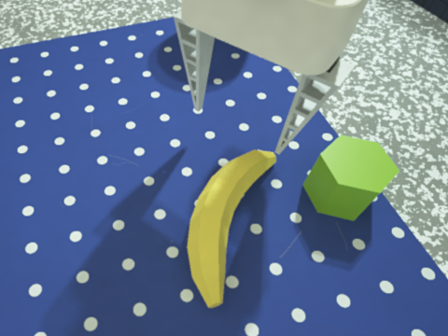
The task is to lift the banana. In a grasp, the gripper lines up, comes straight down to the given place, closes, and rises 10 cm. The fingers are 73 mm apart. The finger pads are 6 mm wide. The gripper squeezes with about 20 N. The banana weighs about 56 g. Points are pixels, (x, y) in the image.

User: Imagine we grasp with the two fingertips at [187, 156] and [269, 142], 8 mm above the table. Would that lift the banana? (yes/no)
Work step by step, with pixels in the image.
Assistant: Way in: clear.
Between the pads: nothing. They close 6 mm to the side of it.
Answer: no
